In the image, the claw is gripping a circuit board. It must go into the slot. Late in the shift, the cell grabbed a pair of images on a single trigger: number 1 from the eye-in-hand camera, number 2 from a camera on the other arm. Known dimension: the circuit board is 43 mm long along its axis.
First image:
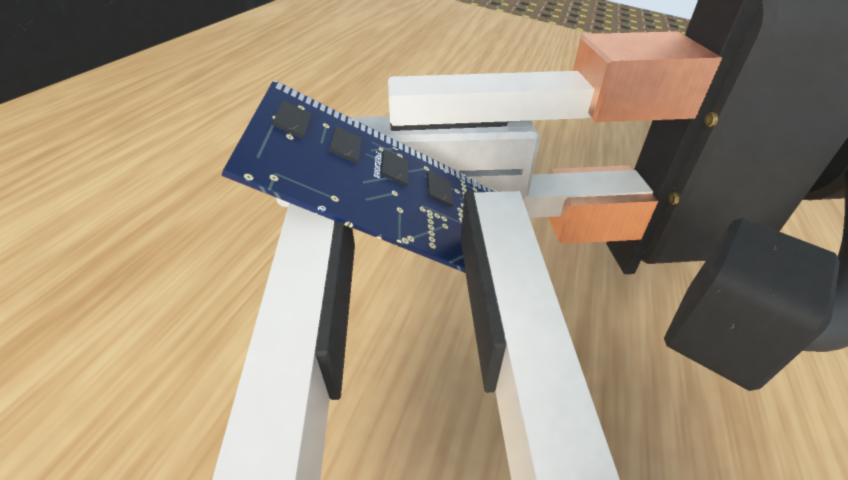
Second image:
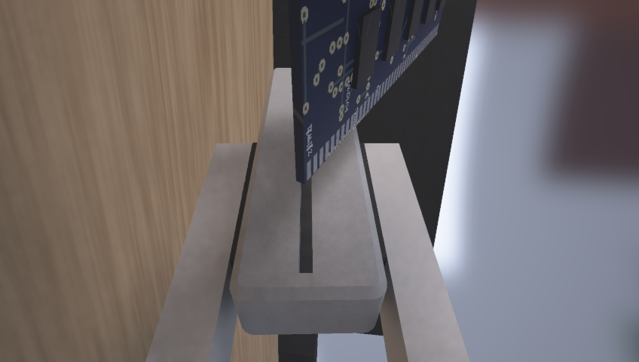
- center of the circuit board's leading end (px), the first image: (410, 149)
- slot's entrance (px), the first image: (406, 175)
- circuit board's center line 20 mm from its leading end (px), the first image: (411, 188)
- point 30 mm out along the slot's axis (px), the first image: (408, 229)
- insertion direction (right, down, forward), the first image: [-0.05, -0.66, 0.75]
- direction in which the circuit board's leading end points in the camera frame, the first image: [-0.04, -0.67, 0.75]
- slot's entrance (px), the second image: (306, 139)
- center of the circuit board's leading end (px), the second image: (390, 83)
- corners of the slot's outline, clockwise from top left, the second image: (303, 74), (310, 74), (312, 268), (298, 268)
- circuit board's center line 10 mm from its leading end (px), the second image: (397, 41)
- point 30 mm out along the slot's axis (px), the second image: (305, 27)
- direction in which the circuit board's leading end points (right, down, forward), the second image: [-0.01, 0.75, 0.66]
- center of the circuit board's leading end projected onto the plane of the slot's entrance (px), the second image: (379, 142)
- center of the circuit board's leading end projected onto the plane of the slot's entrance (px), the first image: (408, 122)

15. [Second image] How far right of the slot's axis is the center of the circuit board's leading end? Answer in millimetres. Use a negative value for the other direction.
21

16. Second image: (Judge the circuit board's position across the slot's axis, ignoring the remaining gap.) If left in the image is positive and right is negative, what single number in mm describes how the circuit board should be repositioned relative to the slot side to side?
+21 mm

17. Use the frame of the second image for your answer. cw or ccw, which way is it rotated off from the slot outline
cw

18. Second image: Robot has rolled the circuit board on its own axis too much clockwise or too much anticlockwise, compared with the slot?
clockwise

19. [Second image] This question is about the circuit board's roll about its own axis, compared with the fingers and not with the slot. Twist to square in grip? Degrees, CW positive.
-31°
